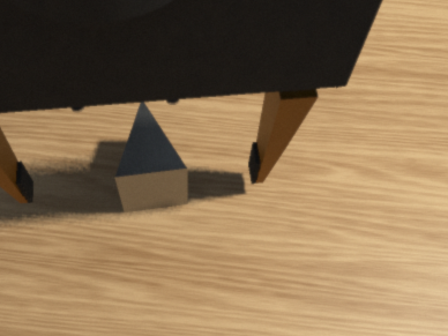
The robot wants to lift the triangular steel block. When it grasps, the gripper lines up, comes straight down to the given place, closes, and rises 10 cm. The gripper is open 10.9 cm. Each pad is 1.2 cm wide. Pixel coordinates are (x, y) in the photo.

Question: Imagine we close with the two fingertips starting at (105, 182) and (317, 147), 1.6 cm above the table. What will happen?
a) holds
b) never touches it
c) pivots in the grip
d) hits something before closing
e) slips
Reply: a
